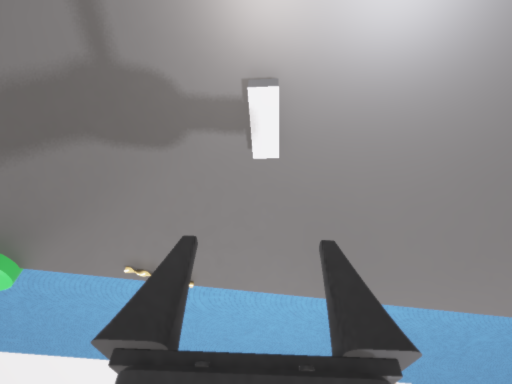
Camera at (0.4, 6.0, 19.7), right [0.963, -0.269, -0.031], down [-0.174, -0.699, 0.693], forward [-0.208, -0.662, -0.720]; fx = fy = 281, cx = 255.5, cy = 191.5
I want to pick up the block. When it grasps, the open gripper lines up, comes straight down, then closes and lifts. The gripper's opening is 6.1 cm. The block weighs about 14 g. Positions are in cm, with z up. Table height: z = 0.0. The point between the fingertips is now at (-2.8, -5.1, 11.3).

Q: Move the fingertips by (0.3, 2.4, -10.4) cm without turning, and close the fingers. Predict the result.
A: It's held firmly, and lifts cleanly.
